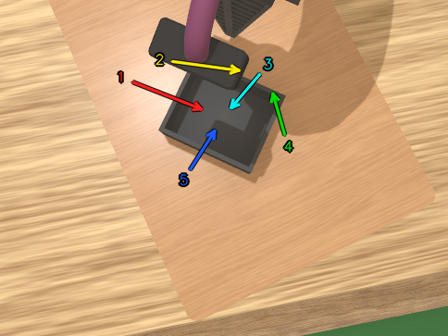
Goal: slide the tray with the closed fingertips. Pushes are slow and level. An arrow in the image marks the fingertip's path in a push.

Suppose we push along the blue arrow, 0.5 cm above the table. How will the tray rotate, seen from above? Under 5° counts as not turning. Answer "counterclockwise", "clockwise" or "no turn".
no turn
